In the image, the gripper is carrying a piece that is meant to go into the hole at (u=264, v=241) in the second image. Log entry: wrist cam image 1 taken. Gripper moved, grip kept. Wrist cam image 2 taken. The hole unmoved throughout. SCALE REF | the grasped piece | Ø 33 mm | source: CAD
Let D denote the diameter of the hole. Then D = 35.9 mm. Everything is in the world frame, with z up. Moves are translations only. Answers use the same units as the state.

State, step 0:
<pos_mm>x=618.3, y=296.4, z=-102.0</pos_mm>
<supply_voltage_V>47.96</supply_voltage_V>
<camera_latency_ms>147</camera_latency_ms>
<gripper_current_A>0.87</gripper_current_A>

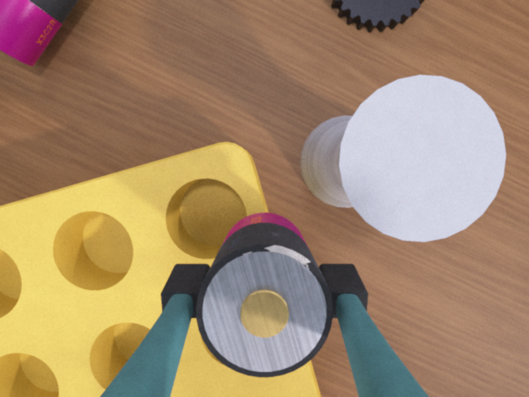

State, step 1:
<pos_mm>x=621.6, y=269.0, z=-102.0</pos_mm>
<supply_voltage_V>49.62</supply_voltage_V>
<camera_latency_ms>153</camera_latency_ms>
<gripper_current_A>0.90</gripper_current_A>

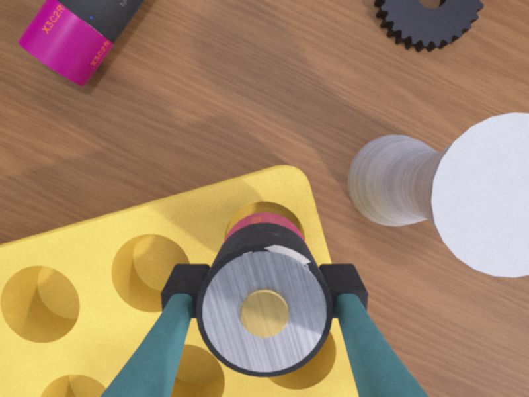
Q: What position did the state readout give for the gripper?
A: x=621.6, y=269.0, z=-102.0

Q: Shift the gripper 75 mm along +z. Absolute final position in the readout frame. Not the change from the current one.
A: x=621.6, y=269.0, z=-27.0
